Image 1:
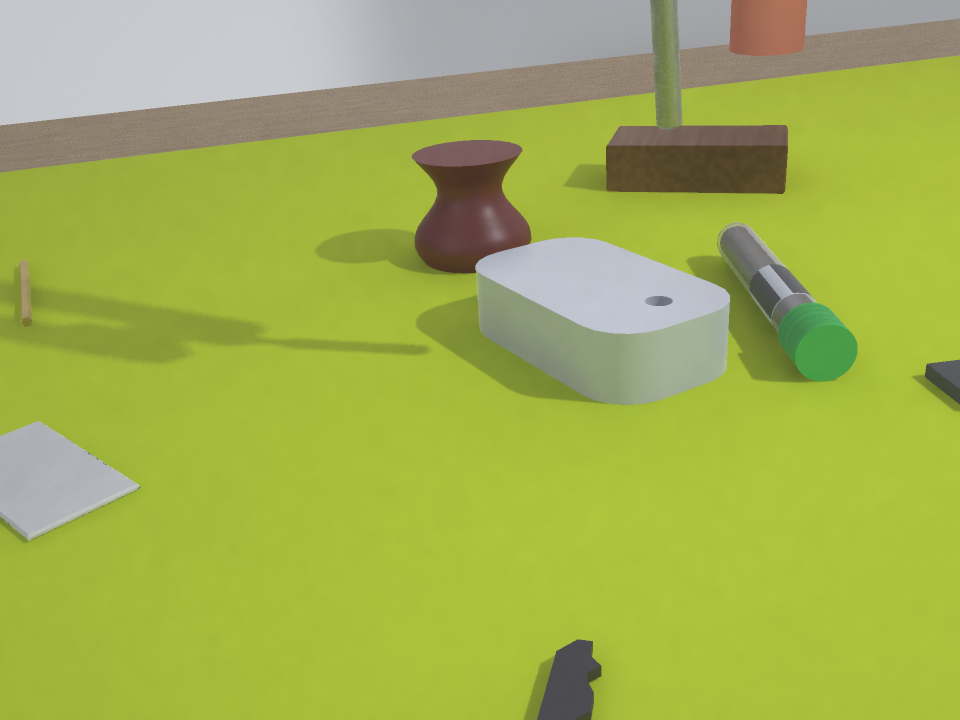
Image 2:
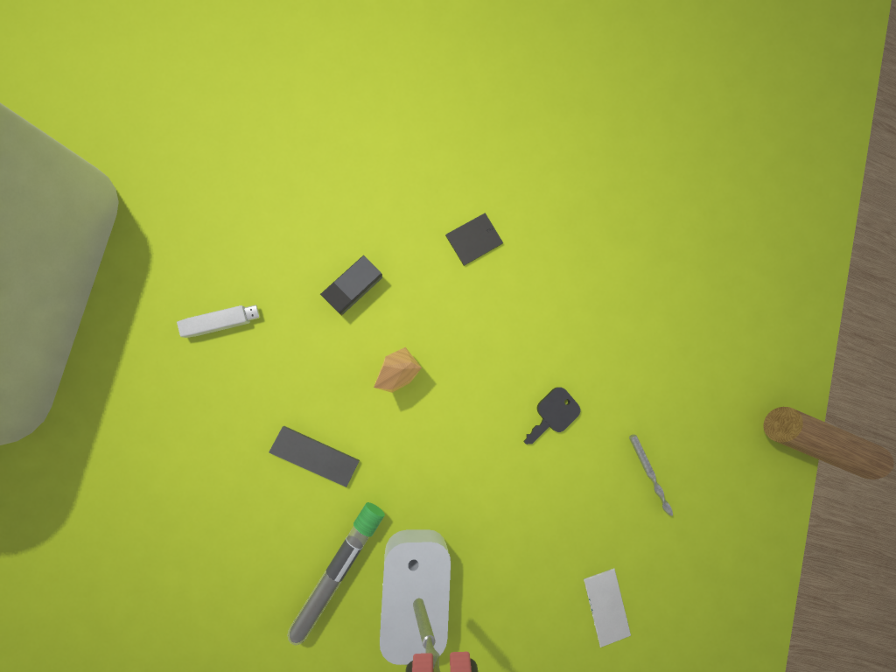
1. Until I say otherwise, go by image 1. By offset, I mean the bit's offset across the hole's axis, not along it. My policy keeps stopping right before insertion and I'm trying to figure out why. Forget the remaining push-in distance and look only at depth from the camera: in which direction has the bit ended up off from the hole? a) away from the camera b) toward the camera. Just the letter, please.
b
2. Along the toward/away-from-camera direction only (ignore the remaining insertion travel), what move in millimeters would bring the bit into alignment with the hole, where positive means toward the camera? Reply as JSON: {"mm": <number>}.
{"mm": -2.0}
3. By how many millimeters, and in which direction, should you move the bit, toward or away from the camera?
2.0 mm away from the camera
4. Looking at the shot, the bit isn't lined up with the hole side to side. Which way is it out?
Right
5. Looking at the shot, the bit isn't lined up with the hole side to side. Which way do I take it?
Left
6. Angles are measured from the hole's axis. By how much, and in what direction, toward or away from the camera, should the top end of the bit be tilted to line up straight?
5° away from the camera
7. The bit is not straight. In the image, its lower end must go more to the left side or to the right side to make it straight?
left
